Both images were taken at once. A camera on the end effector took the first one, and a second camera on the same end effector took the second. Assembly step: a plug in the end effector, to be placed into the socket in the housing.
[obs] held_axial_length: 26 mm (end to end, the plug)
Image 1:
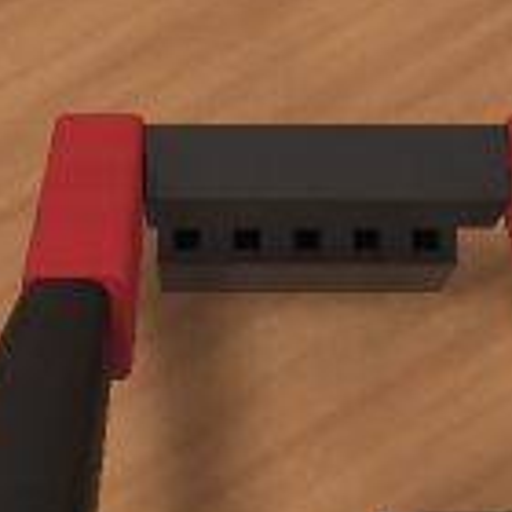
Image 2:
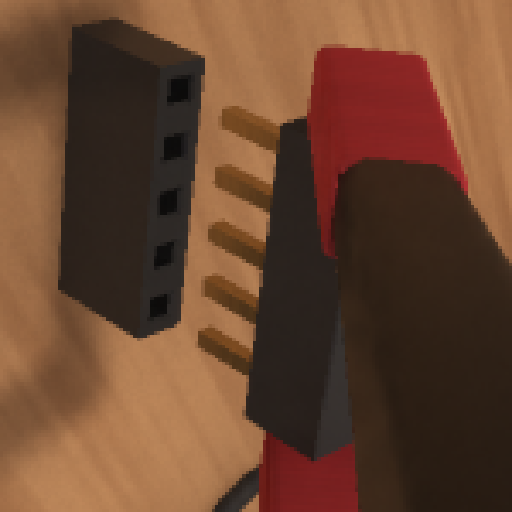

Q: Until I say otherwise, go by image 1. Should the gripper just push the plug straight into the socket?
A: Yes. It's lined up and straight, so slide it straight in.
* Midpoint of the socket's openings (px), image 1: (306, 236)
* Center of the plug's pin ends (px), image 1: (313, 219)
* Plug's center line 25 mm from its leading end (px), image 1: (326, 163)
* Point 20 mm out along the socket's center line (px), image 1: (316, 195)
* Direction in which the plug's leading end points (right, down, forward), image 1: [0.00, 0.28, 0.96]
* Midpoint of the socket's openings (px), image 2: (170, 203)
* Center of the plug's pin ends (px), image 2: (215, 230)
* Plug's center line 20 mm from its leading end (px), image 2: (327, 291)
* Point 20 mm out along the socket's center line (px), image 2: (276, 260)
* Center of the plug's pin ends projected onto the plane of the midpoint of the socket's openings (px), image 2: (170, 206)
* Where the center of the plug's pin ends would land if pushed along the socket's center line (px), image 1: (309, 236)
